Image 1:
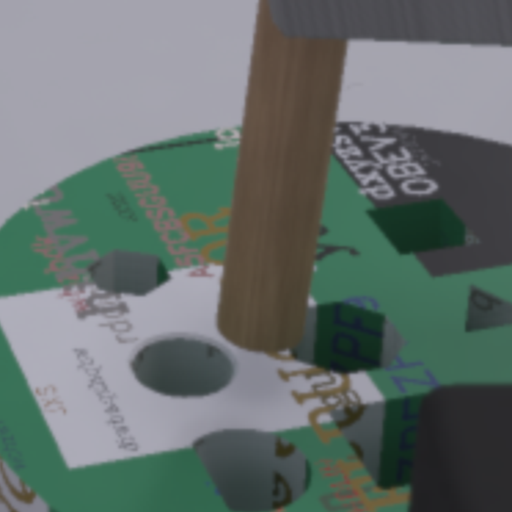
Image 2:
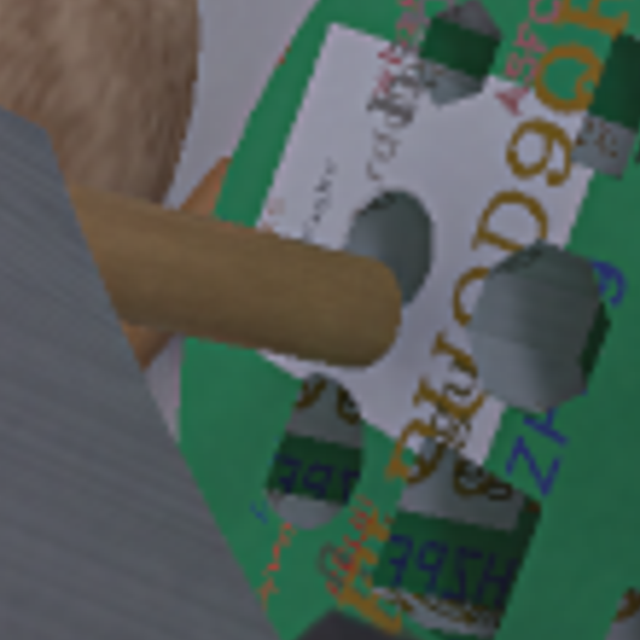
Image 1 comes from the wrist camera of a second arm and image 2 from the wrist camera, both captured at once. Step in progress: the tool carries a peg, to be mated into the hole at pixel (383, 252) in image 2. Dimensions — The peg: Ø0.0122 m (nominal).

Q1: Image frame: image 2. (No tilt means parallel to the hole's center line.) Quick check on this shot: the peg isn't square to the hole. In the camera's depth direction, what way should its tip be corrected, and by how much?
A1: Toward the camera, 4°

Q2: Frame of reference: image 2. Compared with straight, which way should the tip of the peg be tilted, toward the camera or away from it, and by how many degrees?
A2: Toward the camera, 4°

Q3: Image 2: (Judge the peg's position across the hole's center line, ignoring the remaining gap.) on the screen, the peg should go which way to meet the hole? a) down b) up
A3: b

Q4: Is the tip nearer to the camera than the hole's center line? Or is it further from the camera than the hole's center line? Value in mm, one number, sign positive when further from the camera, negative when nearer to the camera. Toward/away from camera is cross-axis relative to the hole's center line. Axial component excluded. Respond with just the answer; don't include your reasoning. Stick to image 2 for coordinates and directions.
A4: -7.8

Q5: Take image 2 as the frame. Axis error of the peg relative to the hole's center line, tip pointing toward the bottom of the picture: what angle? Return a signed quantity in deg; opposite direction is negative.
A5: -1
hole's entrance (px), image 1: x=182, y=364
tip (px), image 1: x=259, y=327
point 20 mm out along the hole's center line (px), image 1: x=187, y=243
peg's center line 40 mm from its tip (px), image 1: x=296, y=70
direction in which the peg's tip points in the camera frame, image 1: [-0.07, 0.90, 0.42]
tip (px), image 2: x=358, y=313
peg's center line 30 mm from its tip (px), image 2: x=148, y=264
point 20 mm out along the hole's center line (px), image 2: x=249, y=213
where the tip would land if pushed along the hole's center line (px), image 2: x=415, y=328
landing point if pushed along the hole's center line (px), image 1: x=256, y=378

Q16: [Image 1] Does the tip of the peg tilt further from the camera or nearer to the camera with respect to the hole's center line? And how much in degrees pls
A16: nearer, 1 deg
